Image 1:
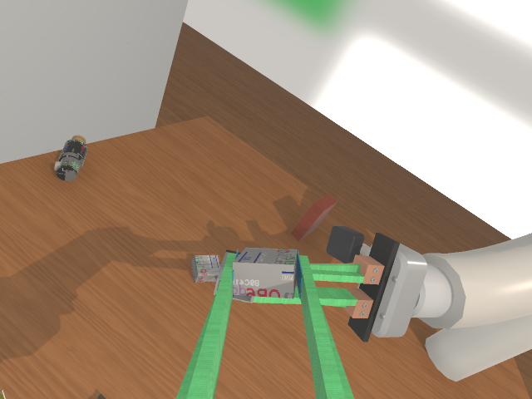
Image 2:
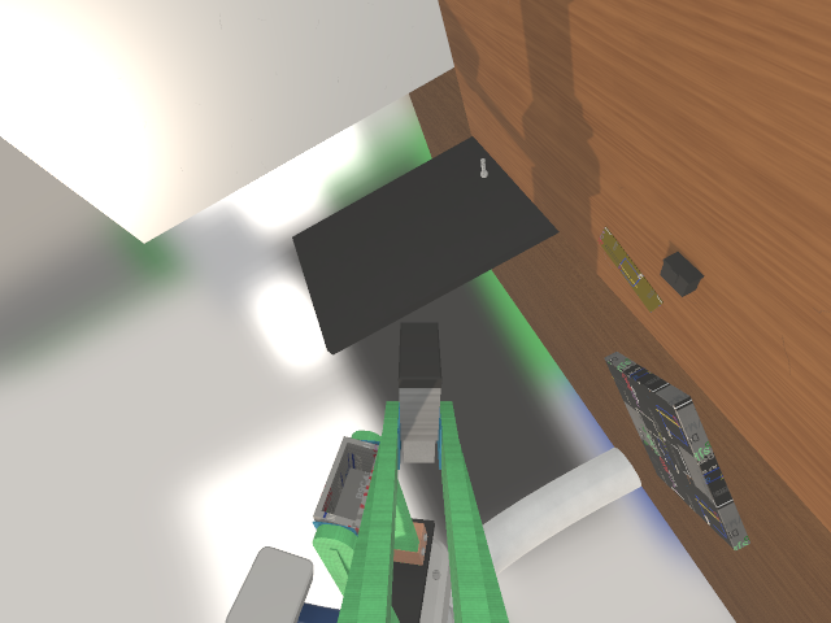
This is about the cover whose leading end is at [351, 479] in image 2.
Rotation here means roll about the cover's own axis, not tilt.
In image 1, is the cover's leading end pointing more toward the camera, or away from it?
away
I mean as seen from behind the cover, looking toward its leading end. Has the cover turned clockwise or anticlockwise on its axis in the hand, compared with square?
anticlockwise
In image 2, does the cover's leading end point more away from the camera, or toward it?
toward
